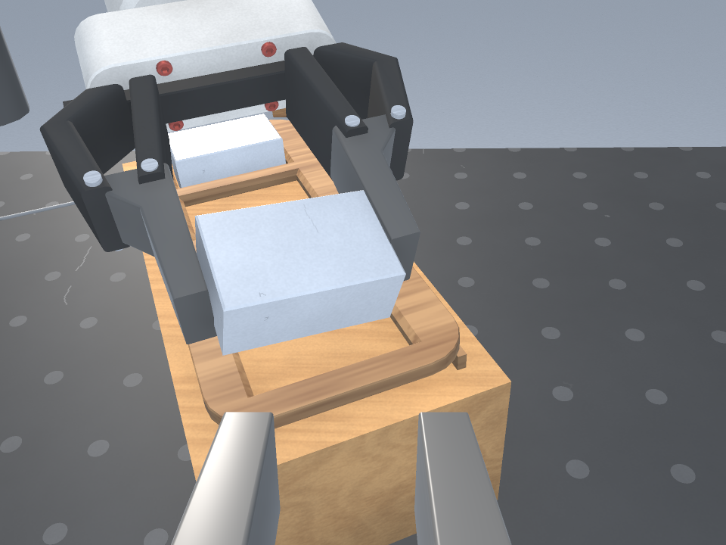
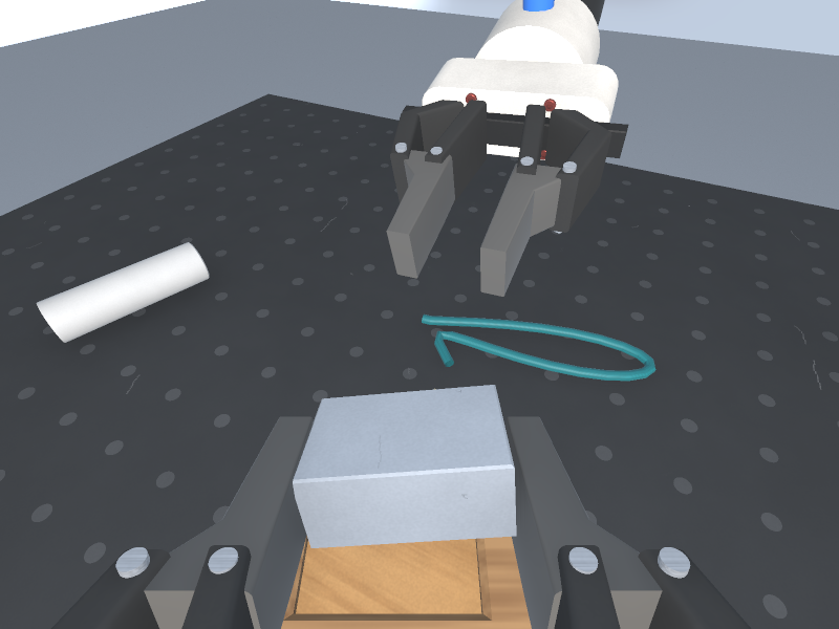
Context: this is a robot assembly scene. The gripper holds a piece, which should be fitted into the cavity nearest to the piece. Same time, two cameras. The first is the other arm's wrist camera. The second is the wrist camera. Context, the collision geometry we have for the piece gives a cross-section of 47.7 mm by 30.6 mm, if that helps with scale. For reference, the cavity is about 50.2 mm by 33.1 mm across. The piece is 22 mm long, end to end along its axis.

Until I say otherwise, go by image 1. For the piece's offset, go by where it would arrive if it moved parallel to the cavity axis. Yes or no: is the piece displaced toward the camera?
Yes
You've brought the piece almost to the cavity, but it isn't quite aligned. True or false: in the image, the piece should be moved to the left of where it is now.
False
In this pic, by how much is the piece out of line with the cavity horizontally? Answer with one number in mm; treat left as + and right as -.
+5.6 mm
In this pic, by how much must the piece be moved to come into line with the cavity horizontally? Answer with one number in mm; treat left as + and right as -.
-5.6 mm
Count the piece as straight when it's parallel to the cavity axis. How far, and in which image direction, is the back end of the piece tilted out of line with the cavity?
10° to the right
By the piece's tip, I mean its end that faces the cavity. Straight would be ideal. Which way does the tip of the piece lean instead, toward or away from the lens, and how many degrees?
Away from the lens, 17°
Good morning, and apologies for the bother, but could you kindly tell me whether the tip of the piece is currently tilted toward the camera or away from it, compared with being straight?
Away
